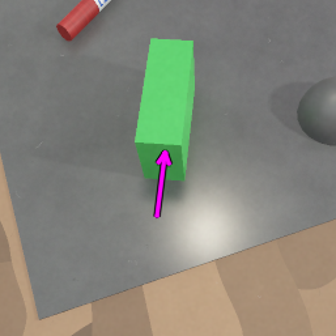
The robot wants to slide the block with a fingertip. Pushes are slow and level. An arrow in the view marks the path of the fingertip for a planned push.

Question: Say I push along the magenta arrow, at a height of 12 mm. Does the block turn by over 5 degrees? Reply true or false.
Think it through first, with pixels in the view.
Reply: The push goes from (157, 215) to (165, 152).
In the view, it goes mostly up.
The center of mass is at (168, 111). Projected to the push's height, it's at (169, 121).
The push's line passes through the center of mass.
Pushing up, through the center of mass, slides it with almost no turn.
Answer: false
